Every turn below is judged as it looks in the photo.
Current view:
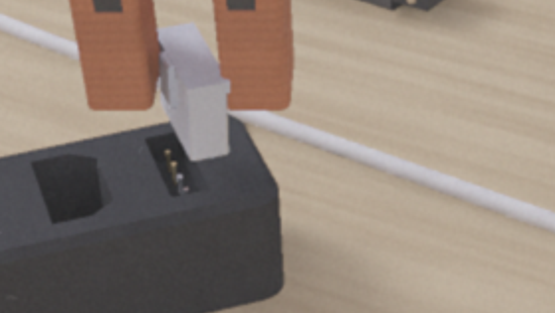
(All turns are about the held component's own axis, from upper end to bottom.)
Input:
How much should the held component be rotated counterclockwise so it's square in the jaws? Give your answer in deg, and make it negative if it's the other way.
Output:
-23
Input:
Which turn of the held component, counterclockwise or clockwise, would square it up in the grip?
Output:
Clockwise
